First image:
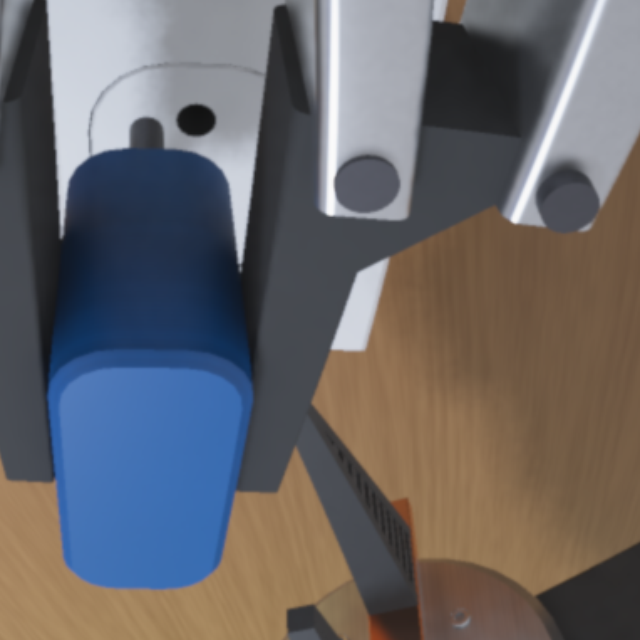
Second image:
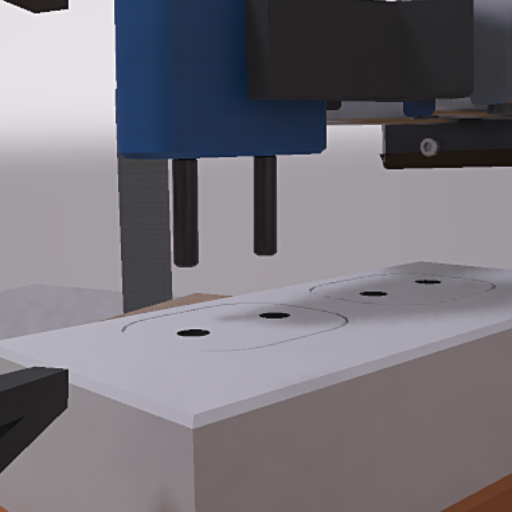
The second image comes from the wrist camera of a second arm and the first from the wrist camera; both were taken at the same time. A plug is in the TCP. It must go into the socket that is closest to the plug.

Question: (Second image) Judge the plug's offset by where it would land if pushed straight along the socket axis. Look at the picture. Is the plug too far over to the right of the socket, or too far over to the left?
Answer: left
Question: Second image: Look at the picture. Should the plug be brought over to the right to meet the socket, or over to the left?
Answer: right
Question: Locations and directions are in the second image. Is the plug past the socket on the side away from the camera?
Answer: Yes
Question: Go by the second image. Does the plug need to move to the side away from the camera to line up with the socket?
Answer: No
